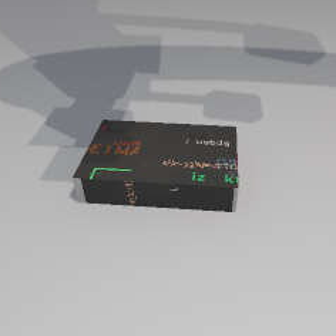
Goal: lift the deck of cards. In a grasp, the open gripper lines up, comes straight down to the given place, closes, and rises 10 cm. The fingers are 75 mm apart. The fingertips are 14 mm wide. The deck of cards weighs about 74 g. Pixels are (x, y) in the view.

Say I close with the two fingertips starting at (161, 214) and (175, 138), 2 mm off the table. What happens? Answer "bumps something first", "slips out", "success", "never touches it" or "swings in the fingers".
success
